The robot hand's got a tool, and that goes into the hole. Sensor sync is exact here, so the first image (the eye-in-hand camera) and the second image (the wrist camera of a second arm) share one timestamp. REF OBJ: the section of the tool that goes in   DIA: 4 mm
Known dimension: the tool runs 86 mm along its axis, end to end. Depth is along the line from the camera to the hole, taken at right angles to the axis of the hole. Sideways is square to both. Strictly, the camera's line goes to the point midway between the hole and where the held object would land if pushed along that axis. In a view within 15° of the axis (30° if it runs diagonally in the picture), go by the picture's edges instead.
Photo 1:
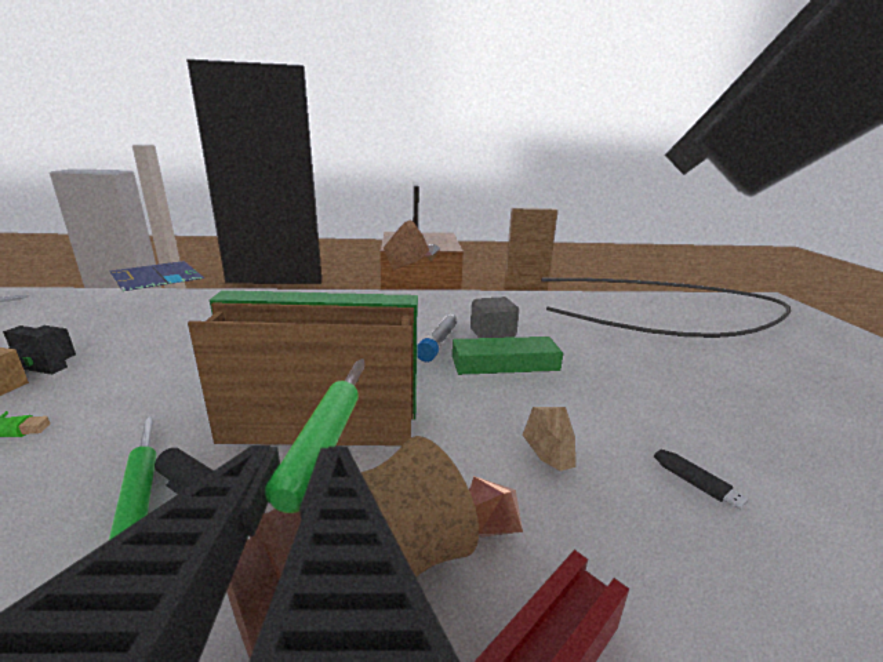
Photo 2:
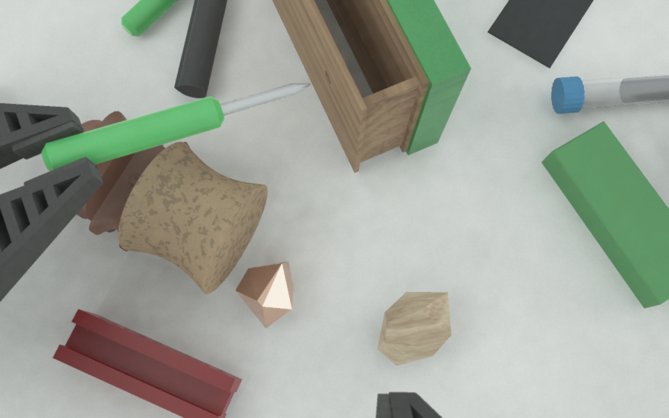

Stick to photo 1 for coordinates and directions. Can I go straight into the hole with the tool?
Not yet. Swing the tool's rear end 5.0 degrees to the right and 4.6 degrees further from the camera, pivoting on its leading end. Shift the tool 1.7 mm to the left and 16.0 mm further from the camera. Then push it straight in.
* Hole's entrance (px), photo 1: x=352, y=378
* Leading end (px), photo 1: x=363, y=359
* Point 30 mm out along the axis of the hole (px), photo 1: x=339, y=418
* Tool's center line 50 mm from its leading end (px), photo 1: x=328, y=420
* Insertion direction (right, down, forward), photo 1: [-0.03, -0.40, 0.91]
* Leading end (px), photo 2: x=310, y=84
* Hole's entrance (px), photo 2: x=327, y=77
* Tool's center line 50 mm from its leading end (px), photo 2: x=161, y=127
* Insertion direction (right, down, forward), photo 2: [0.91, -0.39, 0.11]
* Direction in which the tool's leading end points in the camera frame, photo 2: [0.93, -0.31, 0.19]
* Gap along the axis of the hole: 9.1 mm
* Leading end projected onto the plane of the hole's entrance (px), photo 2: x=335, y=73
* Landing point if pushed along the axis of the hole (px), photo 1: x=366, y=349
